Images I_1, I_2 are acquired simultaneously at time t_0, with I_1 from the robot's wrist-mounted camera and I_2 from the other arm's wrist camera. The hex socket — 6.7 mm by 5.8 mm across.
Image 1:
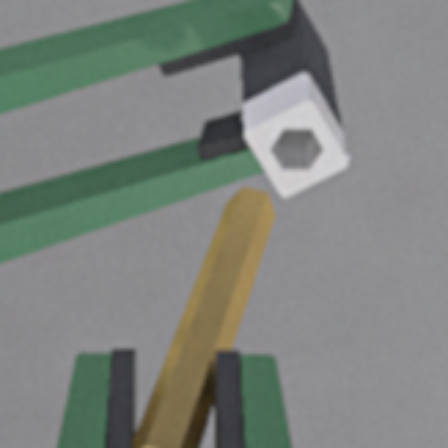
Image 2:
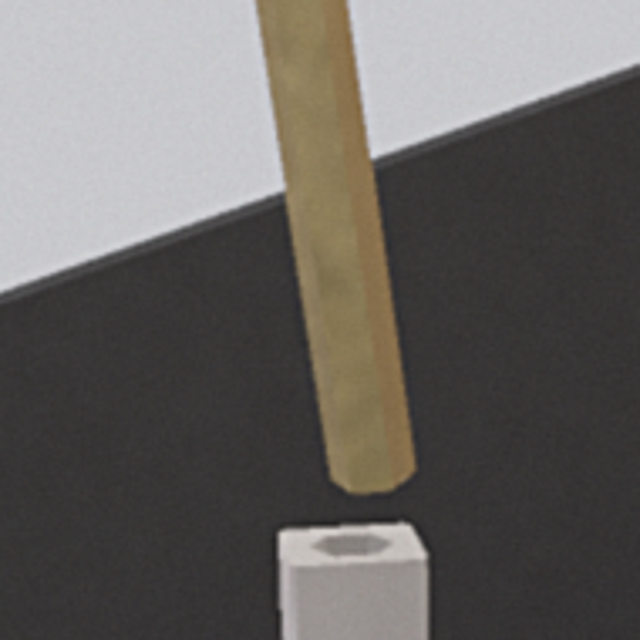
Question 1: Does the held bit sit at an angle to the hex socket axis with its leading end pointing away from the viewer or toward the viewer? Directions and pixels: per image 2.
Away

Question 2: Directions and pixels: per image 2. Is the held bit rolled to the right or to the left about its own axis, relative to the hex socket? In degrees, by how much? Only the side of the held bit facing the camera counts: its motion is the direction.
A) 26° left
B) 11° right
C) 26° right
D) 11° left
D

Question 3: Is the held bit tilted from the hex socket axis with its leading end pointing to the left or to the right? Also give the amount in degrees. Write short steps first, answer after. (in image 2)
Leading end at (374, 479)
30 mm back along its center line: (312, 71)
If it were straight, that would be at (365, 57)
The difference has a component of 53.4 px to the left
At about 14.74 px/mm, that's 53.4 / 14.74 = 3.6 mm
Its rear end leans asin(3.6 / 30) = 7° that way, so its leading end points to the right
Answer: 7° right

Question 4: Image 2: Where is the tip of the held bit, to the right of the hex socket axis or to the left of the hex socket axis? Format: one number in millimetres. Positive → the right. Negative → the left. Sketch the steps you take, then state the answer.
Leading end at (374, 479), hex socket at (351, 544)
Gap along the axis ≈ 7.0 mm
Pushed straight in, it lands at (376, 571)
Its miss has a component of 23.8 px to the right
Scale that way ≈ 13.29 px/mm
Offset = 23.8 / 13.29 = 1.8 mm
Answer: 1.8

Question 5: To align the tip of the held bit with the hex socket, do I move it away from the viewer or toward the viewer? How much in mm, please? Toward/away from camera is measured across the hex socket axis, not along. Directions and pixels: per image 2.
6.9 mm away
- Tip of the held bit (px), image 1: (251, 207)
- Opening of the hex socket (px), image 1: (296, 149)
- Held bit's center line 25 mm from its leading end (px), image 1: (217, 302)
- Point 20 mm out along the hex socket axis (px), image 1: (306, 227)
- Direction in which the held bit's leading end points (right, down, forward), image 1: [0.17, -0.39, 0.90]
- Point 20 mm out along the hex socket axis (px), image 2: (345, 286)
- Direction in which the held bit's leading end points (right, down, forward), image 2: [0.14, 0.89, 0.42]
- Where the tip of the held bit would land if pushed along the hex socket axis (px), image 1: (249, 181)
